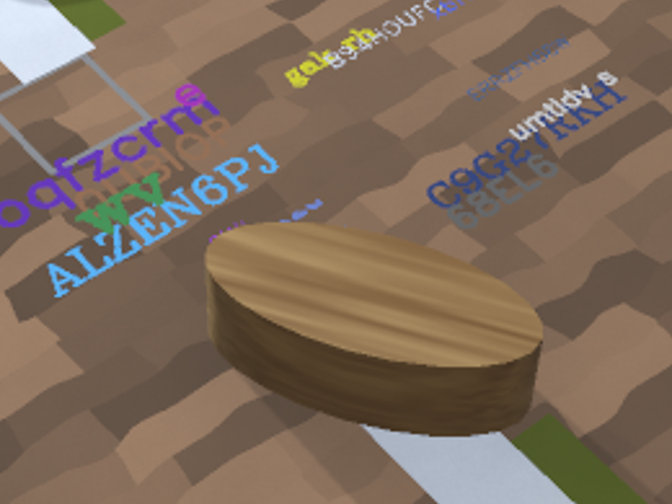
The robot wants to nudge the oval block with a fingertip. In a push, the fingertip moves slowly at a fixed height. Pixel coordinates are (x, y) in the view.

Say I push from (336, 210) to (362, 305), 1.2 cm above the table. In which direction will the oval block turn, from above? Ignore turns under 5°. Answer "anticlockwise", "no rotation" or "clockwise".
no rotation
